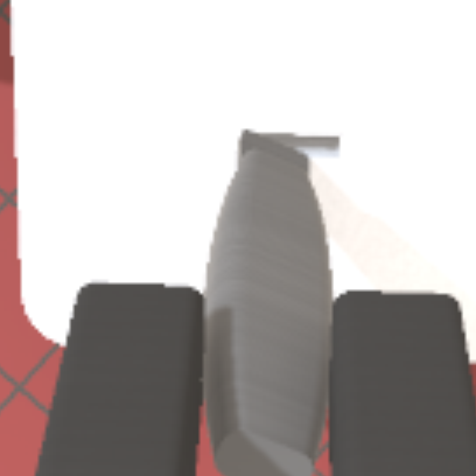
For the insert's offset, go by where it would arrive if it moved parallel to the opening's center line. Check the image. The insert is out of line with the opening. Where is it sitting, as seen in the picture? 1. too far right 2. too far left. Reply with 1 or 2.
2

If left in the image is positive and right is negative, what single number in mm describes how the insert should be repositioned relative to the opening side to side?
-2.4 mm

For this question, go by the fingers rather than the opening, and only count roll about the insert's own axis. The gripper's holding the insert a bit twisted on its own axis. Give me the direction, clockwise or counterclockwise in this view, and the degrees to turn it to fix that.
Counterclockwise, 22°

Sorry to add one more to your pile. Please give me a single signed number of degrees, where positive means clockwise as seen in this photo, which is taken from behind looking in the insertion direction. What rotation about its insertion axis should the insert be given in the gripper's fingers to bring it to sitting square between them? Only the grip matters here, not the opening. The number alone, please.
-22

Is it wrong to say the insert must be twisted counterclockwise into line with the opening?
No
